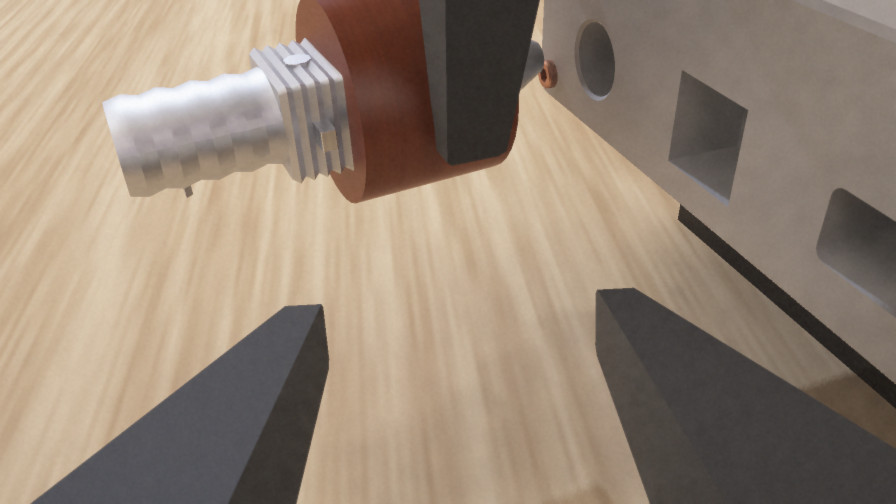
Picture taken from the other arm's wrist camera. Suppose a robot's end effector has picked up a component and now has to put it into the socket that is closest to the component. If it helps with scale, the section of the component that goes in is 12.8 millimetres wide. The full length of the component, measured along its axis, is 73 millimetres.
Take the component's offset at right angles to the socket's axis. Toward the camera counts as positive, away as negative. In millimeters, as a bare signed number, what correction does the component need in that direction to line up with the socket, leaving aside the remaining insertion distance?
4.8
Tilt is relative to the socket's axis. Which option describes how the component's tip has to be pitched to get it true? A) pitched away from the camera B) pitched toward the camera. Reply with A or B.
B
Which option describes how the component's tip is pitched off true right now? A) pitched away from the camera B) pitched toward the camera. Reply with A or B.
A
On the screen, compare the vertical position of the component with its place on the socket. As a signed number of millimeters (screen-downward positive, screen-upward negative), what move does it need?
+2.4 mm
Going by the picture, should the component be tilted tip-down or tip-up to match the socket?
tip-down
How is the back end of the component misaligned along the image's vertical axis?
Tilted down
